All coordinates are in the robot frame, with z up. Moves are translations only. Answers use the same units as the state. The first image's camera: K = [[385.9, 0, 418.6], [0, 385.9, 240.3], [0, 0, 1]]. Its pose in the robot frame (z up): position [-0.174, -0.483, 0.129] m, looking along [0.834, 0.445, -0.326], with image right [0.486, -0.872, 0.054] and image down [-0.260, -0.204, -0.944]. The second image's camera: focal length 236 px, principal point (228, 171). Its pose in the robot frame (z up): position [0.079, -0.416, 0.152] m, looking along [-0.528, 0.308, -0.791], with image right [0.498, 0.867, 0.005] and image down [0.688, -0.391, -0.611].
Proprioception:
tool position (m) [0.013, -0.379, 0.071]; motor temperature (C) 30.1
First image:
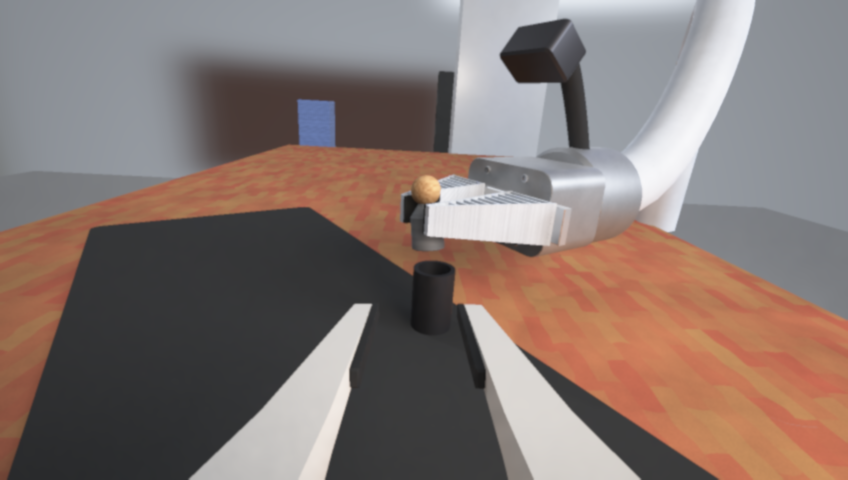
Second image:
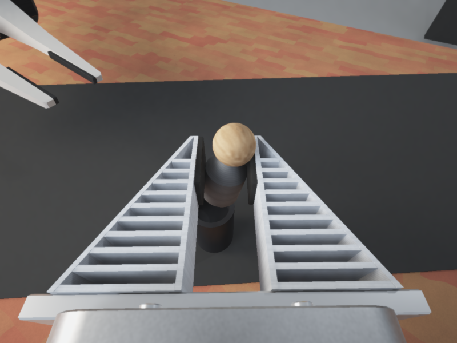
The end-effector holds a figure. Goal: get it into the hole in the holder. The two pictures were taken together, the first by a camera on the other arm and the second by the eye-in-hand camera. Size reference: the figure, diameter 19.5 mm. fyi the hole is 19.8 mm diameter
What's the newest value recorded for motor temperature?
30.1 C
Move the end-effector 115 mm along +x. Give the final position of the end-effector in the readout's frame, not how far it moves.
[0.128, -0.379, 0.071]
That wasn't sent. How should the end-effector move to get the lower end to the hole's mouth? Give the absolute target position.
[0.013, -0.384, 0.060]
